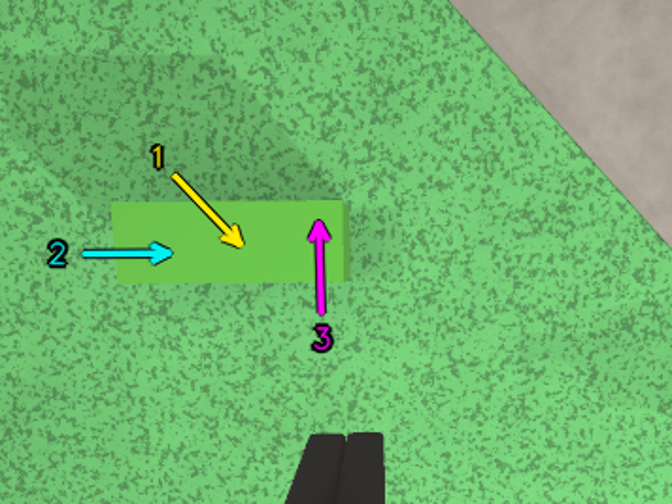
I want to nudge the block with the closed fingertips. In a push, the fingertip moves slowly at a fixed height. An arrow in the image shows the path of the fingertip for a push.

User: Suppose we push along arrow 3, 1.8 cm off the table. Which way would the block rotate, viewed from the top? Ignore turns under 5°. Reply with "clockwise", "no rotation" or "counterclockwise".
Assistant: counterclockwise
